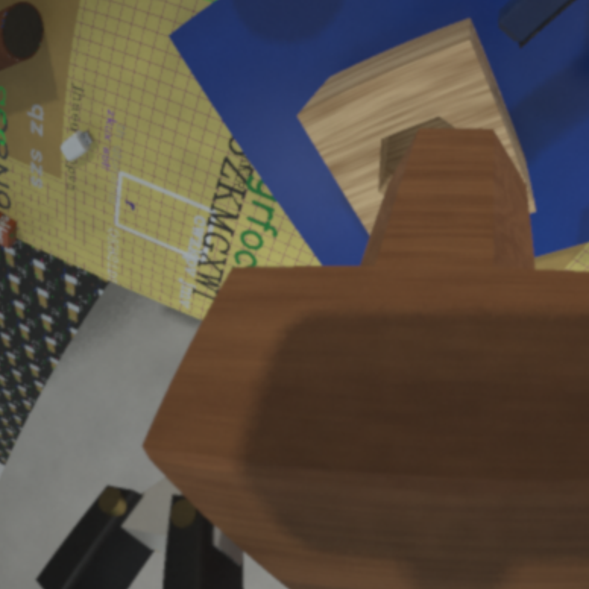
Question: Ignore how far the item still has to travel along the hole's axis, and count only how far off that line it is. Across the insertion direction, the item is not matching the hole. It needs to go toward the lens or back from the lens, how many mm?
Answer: Back from the lens, 17.1 mm.
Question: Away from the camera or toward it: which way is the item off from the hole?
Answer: toward
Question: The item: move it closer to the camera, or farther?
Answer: Farther
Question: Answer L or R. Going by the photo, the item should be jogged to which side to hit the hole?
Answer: L
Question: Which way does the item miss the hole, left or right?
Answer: right
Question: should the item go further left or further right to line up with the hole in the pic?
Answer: further left
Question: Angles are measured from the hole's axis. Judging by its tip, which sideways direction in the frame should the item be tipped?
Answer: Left
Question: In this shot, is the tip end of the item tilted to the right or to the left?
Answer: It's tilted to the right.
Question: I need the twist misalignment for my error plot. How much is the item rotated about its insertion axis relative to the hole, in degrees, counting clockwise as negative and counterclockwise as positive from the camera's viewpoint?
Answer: -21°
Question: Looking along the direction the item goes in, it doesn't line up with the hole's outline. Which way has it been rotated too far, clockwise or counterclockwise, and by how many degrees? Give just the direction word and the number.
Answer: clockwise 21
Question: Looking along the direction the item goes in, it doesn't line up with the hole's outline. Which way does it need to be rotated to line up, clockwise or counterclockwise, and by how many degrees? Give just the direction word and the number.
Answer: counterclockwise 21
